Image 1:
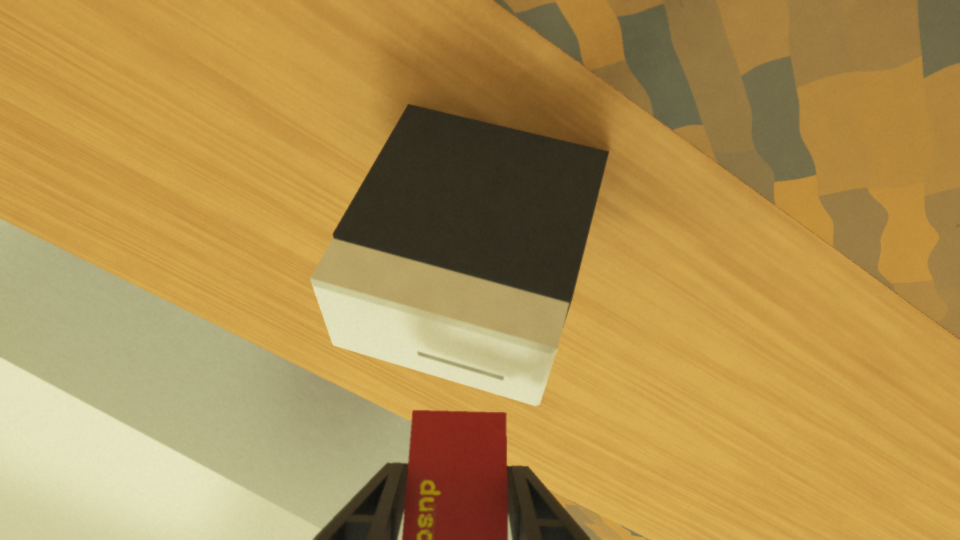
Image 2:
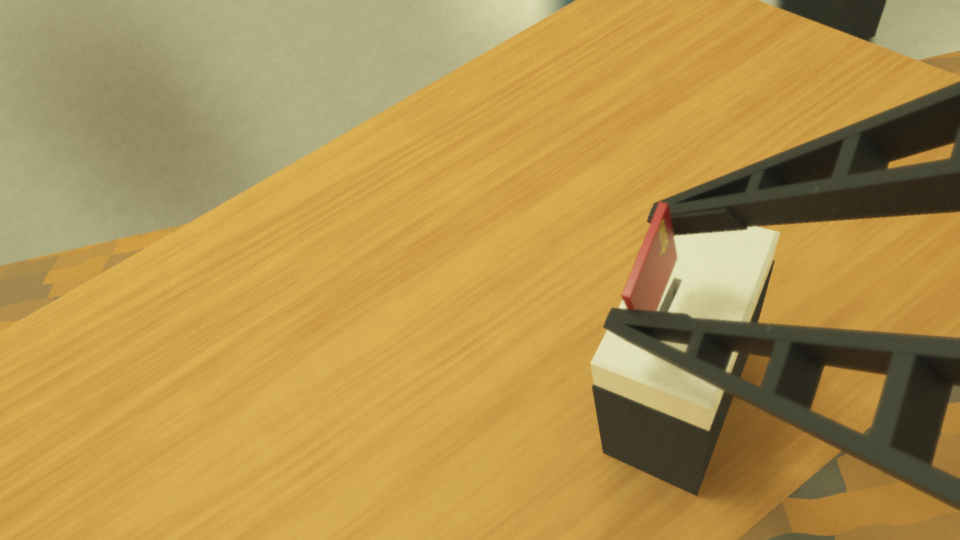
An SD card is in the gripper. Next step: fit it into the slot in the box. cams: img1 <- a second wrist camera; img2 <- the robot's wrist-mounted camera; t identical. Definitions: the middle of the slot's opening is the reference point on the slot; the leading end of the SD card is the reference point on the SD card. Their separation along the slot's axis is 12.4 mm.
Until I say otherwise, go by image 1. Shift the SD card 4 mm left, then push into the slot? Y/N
No. Tilt the SD card's tail end 16.1 deg left, pivoting on its leading end. Then make that move, and push it straight in.
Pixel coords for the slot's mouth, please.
(460, 365)
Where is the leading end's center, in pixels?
(459, 412)
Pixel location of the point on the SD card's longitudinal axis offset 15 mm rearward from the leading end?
(457, 471)
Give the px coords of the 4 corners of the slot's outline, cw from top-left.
(417, 350), (504, 376), (503, 380), (417, 355)
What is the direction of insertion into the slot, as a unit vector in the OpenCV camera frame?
[0.29, -0.77, 0.56]
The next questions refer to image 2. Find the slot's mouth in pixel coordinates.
(663, 310)
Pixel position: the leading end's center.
(658, 296)
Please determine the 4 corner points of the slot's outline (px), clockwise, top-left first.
(673, 277), (682, 279), (652, 346), (643, 342)
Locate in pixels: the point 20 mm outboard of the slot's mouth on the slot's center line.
(665, 268)
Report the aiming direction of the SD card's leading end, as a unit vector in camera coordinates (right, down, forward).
[0.36, 0.37, 0.86]
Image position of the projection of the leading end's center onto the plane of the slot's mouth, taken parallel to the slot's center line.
(658, 320)
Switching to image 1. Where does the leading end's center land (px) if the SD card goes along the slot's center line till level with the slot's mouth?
(473, 370)
